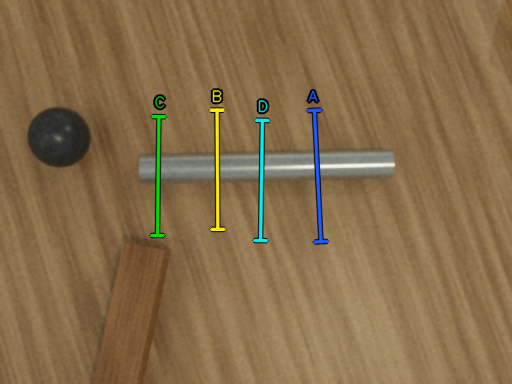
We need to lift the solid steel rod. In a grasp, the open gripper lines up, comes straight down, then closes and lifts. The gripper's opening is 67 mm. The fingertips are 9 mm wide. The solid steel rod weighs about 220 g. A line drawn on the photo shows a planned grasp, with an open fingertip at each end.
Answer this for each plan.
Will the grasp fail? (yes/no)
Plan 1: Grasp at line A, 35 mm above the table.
yes
